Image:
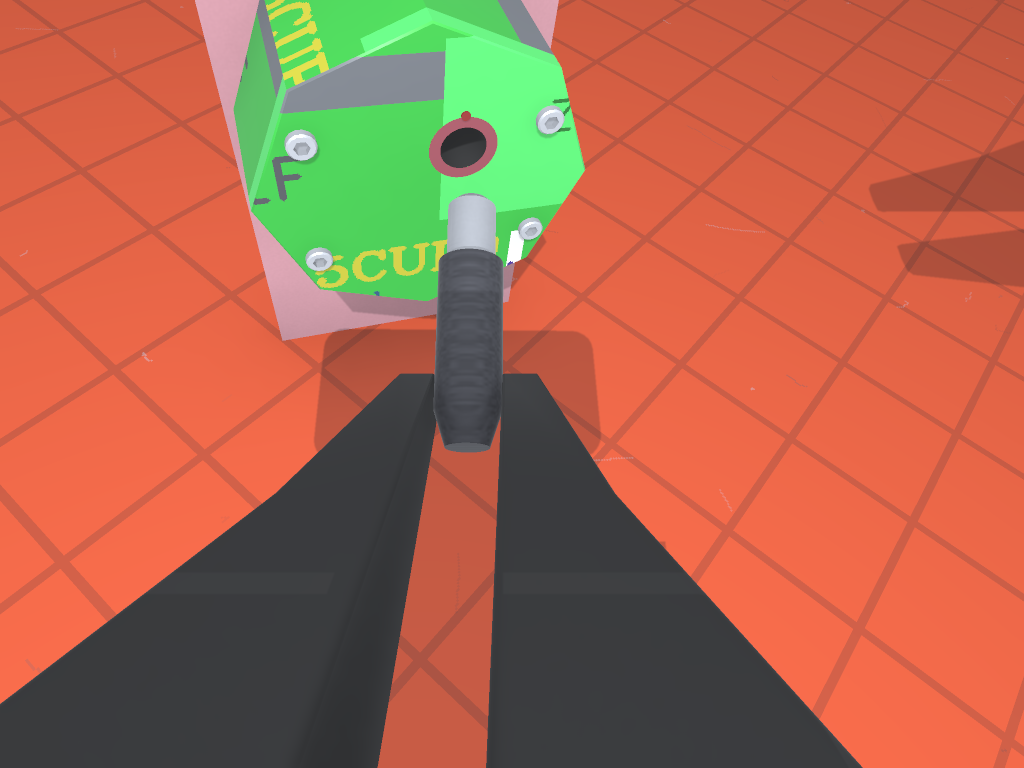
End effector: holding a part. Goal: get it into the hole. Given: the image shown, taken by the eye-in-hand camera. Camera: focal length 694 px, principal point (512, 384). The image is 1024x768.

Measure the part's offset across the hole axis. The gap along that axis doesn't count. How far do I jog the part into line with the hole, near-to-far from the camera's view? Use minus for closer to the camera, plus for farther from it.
-2.4 mm
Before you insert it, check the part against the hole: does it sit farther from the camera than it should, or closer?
Farther
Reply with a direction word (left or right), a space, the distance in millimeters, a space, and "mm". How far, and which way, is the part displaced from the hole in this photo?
left 2.7 mm
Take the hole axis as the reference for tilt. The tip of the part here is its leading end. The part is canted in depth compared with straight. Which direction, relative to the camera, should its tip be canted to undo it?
Away from the camera
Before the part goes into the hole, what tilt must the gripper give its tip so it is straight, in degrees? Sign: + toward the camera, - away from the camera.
-10.1°
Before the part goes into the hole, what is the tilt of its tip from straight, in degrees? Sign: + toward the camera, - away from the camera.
+10.1°
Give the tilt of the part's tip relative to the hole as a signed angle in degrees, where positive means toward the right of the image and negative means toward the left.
+20.7°
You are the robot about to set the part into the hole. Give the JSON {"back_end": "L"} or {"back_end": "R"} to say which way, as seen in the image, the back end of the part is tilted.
{"back_end": "L"}
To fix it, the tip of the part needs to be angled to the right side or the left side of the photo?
It needs to be angled to the left side.
